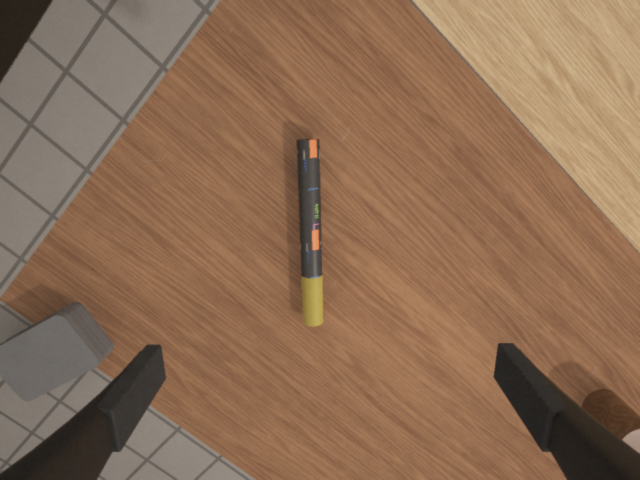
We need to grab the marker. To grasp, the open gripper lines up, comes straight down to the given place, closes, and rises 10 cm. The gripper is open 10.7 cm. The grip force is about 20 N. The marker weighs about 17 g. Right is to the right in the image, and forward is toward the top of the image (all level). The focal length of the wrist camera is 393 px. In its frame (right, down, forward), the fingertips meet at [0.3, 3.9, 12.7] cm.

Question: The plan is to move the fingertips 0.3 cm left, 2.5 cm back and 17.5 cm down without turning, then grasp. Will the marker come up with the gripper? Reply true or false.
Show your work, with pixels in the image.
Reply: Open fingertips: [254, 256] and [393, 255]
Their height above the table: 0.2 cm
Way in: clear.
The fingers overlap it by 1.4 cm from their tips.
Width at the pads: 1.6 cm
Once gripped, the pads press on it head-on.
Weight: about 17 g
Center of mass: [310, 237], 1.7 cm horizontally from the middle of where it's gripped
The pads can hold that.
Answer: true

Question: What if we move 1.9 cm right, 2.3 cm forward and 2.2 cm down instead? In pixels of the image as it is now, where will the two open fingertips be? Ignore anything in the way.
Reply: [234, 271] and [533, 268]

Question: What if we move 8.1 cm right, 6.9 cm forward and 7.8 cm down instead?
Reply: [386, 135] and [621, 132]

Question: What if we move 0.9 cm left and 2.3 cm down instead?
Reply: [165, 326] and [446, 324]

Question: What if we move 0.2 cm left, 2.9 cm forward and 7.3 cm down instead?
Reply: [213, 219] and [436, 217]

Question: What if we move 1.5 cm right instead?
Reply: [209, 361] and [540, 360]

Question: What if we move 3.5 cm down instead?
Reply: [197, 312] and [459, 310]

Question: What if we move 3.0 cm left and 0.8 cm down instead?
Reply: [86, 347] and [396, 346]

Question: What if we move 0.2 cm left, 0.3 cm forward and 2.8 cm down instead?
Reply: [185, 313] and [460, 311]
